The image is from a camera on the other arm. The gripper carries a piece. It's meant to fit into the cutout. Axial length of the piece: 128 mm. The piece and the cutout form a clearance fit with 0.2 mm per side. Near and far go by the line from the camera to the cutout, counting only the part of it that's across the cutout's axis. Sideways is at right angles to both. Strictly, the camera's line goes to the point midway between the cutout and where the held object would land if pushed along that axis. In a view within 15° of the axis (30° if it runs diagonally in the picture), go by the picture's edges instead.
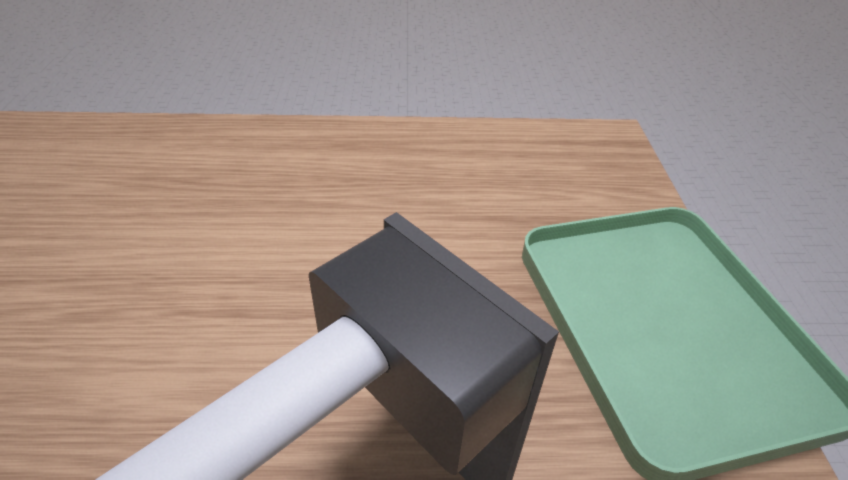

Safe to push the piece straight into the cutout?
Yes. It's lined up and straight, so push it straight in.

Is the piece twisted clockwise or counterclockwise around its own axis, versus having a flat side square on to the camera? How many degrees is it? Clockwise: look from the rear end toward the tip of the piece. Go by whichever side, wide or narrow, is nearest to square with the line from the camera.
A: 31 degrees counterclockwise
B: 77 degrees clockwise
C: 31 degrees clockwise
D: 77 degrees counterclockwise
A

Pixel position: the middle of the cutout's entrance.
(364, 343)

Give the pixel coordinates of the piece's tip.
(363, 343)

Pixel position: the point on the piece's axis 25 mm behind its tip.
(312, 379)

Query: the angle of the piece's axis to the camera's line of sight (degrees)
70

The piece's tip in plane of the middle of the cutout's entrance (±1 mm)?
Yes

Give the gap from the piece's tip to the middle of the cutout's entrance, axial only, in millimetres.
0

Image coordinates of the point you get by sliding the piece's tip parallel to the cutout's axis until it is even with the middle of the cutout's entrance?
(364, 343)

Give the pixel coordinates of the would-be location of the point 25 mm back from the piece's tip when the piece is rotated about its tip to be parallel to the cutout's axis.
(312, 379)
